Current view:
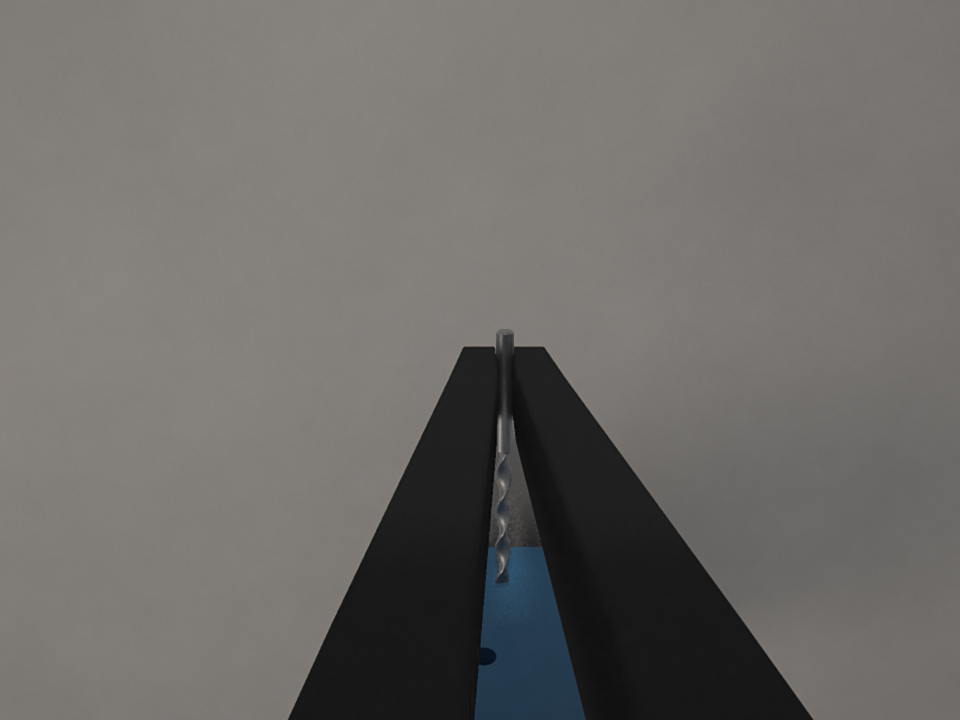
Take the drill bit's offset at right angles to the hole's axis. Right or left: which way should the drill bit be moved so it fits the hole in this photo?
left
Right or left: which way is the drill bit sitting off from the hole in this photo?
right
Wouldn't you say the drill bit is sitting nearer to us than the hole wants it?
No
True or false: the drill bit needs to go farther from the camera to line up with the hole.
False
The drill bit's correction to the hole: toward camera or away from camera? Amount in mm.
Toward camera, 15 mm.
